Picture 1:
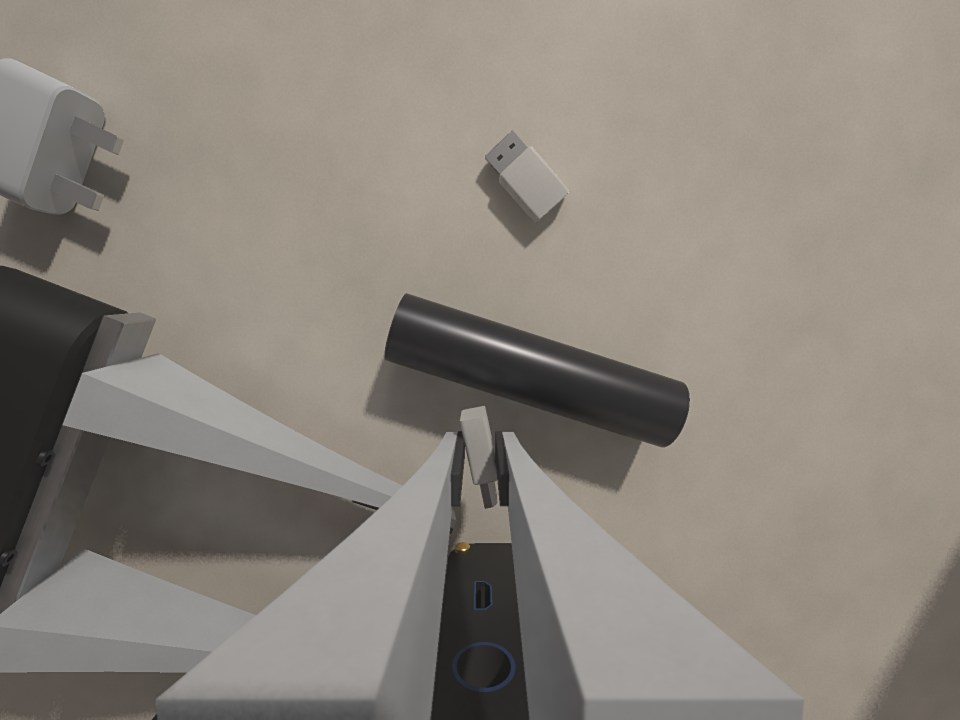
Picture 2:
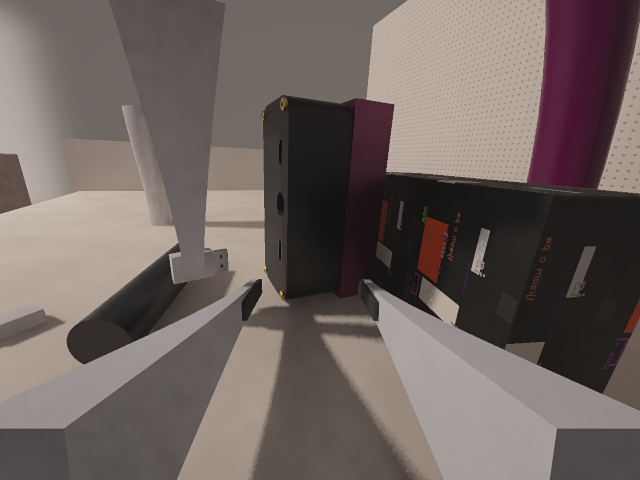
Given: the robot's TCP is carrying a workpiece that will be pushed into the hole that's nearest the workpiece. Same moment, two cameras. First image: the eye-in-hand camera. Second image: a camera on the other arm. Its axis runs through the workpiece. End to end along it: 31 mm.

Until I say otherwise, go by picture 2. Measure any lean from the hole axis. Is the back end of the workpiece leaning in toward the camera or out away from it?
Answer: toward
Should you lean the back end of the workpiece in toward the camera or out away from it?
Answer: away
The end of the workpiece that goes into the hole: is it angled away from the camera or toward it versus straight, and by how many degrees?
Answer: Away from the camera, 11°
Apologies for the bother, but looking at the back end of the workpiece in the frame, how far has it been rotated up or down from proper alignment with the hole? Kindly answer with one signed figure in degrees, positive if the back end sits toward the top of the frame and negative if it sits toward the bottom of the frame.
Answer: -4°
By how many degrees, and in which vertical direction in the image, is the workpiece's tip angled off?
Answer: 4° up
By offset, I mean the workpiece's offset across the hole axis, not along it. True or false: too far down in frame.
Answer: True
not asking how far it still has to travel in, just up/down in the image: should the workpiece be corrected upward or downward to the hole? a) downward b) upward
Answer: b
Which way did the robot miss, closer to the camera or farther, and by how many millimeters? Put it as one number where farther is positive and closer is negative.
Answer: +3.5 mm
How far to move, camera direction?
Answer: 3.5 mm toward the camera.
